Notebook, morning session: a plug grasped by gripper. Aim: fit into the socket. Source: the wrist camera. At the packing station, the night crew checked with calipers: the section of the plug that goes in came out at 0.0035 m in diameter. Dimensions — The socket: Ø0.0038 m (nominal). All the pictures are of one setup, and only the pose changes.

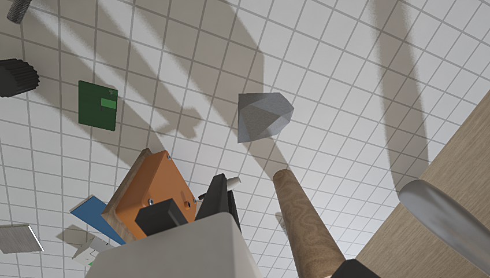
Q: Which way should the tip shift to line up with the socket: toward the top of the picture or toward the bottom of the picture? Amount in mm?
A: 2.1 mm down
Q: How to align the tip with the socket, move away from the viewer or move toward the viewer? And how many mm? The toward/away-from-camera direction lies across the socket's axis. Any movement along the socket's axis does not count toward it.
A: 0.3 mm away
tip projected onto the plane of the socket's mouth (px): [188, 201]

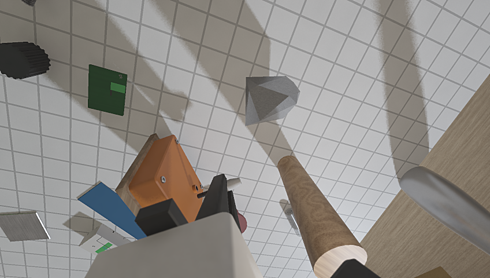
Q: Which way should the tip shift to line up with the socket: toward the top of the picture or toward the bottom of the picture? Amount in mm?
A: 6.3 mm up
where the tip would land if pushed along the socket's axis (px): [197, 196]
